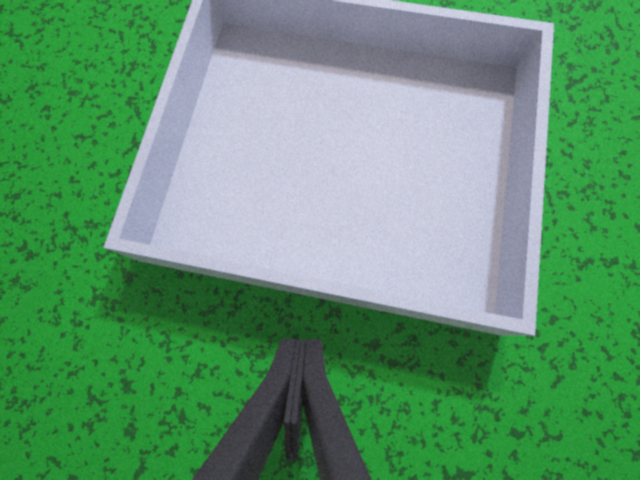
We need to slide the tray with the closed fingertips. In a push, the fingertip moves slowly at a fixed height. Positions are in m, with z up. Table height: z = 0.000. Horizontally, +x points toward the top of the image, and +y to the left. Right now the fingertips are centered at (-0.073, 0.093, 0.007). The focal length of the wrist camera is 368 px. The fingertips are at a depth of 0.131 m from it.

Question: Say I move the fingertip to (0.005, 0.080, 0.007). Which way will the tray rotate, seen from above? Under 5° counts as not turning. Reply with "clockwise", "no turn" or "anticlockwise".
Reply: no turn
